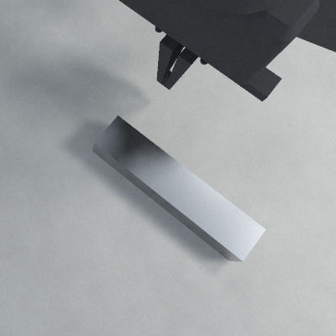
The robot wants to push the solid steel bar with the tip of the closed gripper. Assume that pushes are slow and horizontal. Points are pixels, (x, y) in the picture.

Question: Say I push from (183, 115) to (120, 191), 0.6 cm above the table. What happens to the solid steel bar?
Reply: It slides, and turns counterclockwise by about 35° (seen from above).
